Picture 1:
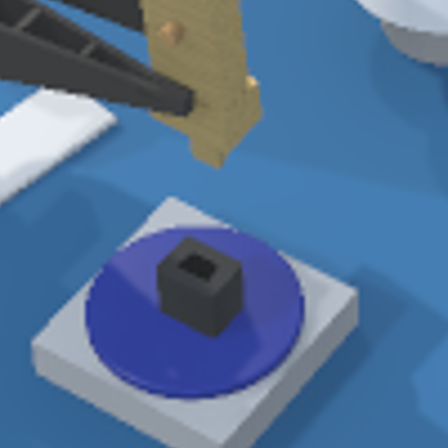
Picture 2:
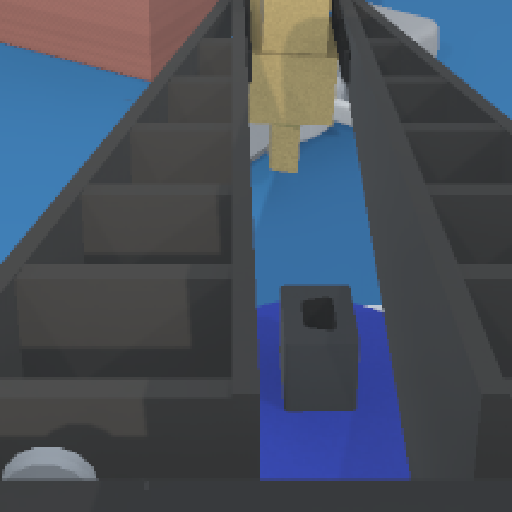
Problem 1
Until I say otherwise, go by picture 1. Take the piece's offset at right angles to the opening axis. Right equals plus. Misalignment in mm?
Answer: 3.8 mm

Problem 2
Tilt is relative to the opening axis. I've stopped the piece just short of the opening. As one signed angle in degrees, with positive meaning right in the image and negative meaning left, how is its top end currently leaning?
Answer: -2.6°

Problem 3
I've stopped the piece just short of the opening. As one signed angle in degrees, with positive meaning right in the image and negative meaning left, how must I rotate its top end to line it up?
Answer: 2.6°

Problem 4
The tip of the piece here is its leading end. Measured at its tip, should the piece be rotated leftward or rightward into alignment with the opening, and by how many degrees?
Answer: Leftward, 2.6°

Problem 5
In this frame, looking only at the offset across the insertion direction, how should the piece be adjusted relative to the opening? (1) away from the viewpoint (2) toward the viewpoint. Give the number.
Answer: 2
